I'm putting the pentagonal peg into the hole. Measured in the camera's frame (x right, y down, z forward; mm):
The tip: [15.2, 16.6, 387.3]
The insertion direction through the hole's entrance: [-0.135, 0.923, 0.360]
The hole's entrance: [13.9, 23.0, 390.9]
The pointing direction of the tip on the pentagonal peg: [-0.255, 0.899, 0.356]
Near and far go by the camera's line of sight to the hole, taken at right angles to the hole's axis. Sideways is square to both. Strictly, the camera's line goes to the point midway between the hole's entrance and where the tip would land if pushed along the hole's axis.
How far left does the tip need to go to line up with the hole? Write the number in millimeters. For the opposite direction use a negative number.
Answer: +0.3
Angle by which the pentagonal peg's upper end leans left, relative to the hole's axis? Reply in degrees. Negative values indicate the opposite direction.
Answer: -7
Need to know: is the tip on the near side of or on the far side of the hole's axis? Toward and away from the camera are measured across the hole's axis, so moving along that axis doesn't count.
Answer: near side
